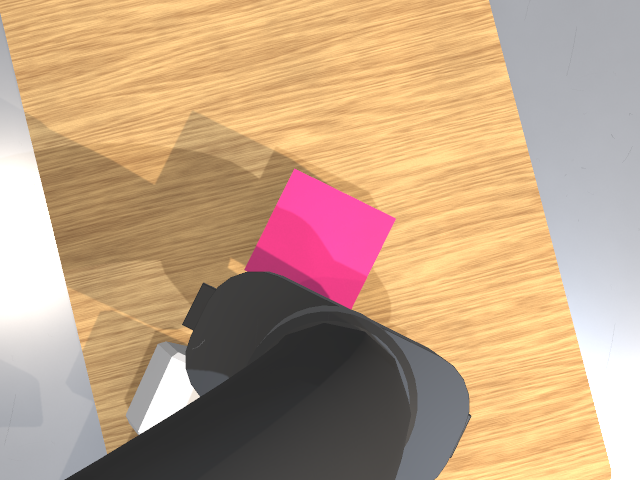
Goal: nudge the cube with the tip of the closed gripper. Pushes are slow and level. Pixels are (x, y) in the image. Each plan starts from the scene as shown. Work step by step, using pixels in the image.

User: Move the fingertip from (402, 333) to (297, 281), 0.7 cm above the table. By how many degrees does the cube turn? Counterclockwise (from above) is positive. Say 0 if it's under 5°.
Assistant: Center of mass: (320, 245)
Looking along the push, its line passes 2.2 cm left of the center of mass.
Pushing on the left turns it clockwise.
Answer: -54

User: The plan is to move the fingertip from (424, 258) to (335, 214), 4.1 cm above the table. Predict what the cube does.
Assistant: Center of mass: (320, 245)
Looking along the push, its line passes 1.7 cm right of the center of mass.
Pushing on the right turns it counterclockwise.
Answer: It slides, and turns counterclockwise by about 30° (seen from above).
